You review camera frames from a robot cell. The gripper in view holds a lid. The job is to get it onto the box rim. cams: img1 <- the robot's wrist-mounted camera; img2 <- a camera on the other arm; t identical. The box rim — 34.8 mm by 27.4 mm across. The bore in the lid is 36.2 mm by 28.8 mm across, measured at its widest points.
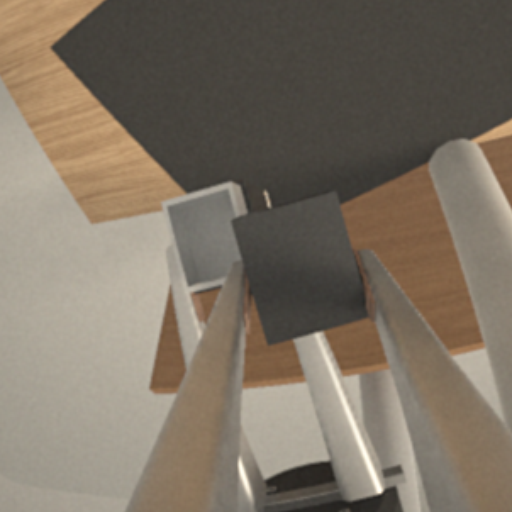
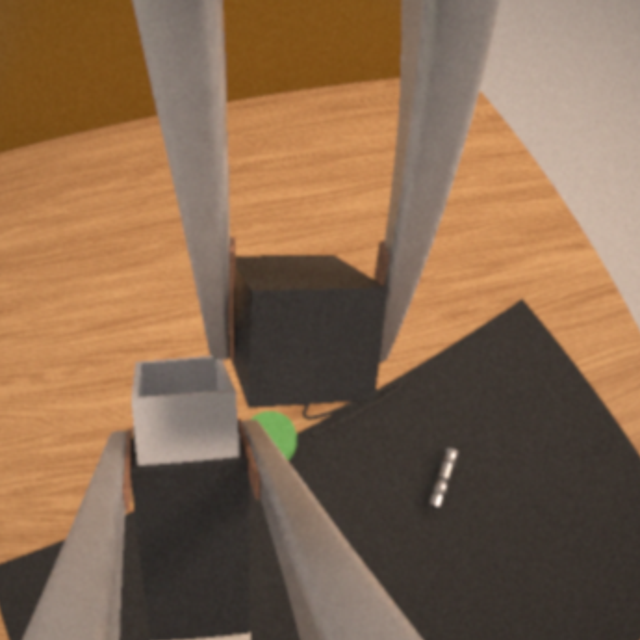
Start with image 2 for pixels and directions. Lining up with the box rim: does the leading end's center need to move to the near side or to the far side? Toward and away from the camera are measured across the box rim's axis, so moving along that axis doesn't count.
far side

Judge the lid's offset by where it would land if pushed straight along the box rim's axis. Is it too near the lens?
Yes

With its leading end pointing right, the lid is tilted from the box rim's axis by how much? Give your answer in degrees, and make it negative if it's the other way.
-4.0

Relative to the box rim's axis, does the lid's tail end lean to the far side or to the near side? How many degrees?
near side, 4.8°

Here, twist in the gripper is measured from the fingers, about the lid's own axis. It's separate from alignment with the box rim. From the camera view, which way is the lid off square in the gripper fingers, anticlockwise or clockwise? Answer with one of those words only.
anticlockwise

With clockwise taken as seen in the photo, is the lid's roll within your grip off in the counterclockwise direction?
Yes
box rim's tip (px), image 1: (207, 238)
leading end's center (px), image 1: (298, 257)
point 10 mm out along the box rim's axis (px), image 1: (200, 238)
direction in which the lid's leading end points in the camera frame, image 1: [0.01, 0.10, 1.00]
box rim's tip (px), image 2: (180, 375)
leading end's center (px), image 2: (293, 372)
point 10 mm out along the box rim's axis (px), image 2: (178, 342)
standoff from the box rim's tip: 2.8 mm
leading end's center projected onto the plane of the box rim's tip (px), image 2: (293, 382)
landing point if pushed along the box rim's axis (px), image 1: (299, 257)
